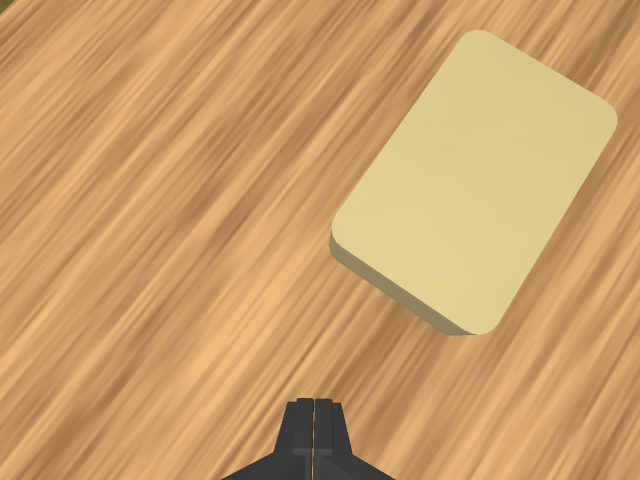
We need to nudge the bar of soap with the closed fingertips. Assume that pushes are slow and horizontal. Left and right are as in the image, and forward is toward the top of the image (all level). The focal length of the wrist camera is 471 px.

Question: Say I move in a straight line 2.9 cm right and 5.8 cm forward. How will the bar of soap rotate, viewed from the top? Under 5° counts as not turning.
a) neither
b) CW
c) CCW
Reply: b

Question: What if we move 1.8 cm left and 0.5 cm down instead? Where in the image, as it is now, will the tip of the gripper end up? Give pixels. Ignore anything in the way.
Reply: [251, 417]

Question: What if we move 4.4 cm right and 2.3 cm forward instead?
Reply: [470, 335]

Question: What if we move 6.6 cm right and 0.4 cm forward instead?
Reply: [553, 405]

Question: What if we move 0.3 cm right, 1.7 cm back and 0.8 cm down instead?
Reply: [323, 478]

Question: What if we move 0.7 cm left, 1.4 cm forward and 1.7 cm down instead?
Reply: [291, 365]
